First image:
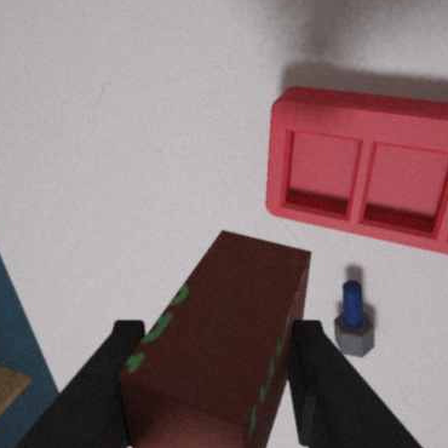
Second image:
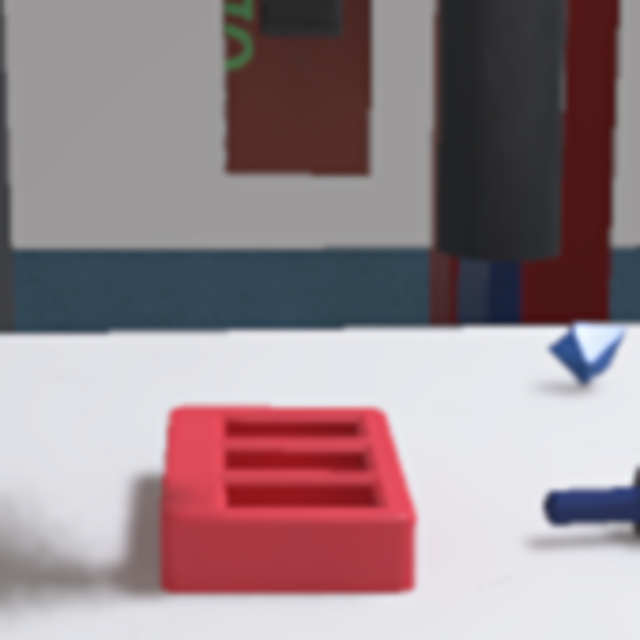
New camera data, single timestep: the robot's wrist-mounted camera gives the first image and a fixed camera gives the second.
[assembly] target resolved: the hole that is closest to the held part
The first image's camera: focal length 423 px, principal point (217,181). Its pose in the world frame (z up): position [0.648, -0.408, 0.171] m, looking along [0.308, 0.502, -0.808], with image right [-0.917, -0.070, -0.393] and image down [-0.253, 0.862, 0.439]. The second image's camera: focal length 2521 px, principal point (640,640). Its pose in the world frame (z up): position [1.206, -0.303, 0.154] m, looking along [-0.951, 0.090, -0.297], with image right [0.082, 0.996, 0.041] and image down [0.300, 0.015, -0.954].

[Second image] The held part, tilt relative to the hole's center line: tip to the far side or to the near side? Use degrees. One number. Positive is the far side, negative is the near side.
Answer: 0
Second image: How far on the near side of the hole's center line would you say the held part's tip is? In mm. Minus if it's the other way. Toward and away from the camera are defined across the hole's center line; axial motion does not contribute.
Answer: 0.7
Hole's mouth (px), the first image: (318,175)
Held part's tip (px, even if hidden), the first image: (263,285)
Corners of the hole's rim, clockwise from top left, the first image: (289,132), (358,143), (345,217), (283,204)
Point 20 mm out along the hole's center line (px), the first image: (307,199)
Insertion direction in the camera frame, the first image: [0.39, -0.44, 0.81]
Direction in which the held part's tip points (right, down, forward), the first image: [0.39, -0.44, 0.81]
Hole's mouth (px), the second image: (300,490)
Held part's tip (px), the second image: (296,169)
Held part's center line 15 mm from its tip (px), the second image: (296,96)
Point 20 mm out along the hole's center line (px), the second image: (300,401)
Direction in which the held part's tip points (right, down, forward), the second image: [-0.04, 0.95, 0.30]
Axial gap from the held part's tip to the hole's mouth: 70.1 mm
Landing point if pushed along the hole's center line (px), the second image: (296,491)
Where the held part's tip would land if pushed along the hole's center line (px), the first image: (316,173)
